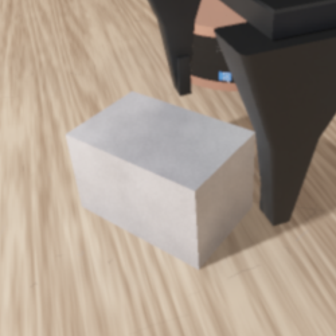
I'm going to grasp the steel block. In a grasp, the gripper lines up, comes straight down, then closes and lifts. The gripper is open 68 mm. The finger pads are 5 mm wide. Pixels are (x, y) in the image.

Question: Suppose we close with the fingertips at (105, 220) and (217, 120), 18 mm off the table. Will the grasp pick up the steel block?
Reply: Yes.
